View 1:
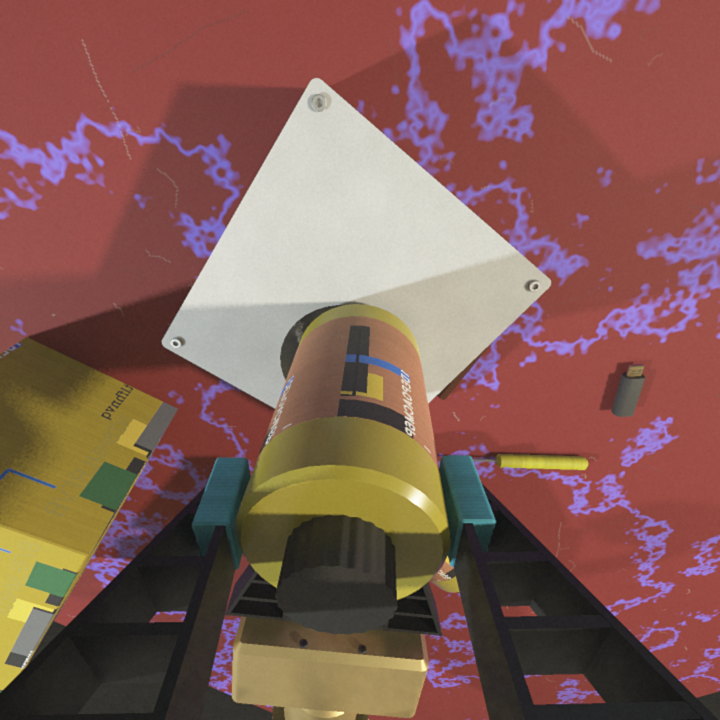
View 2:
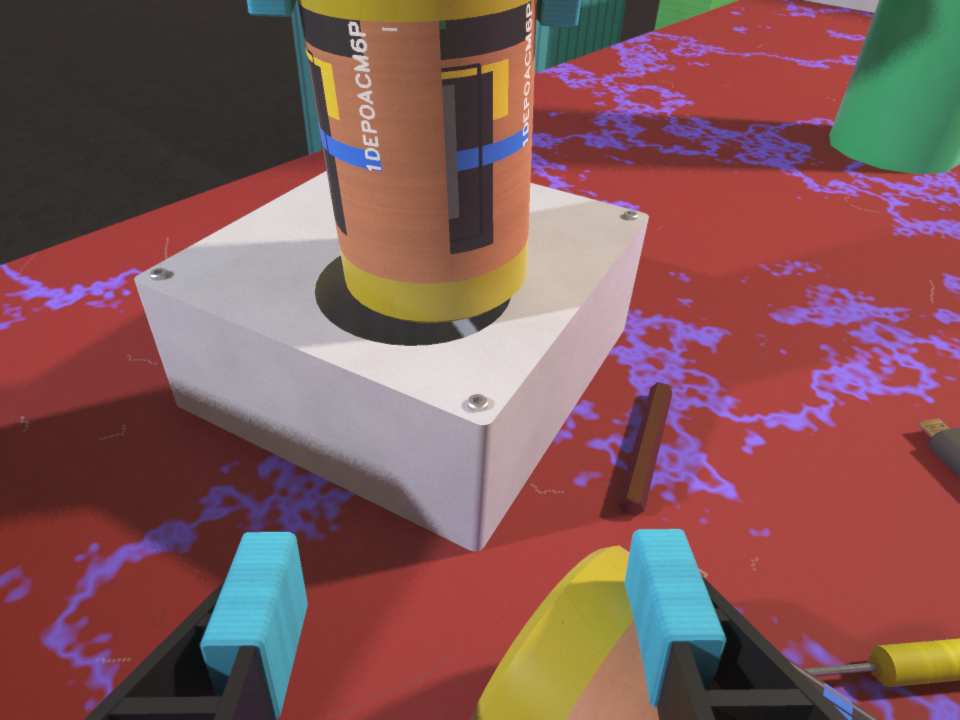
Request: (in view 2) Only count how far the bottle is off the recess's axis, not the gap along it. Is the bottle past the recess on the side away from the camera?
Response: Yes
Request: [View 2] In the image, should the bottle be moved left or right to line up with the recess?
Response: Left
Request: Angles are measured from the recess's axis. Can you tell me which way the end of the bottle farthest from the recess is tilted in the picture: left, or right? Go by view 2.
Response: Left
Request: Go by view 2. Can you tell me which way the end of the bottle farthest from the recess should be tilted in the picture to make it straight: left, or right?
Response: Right
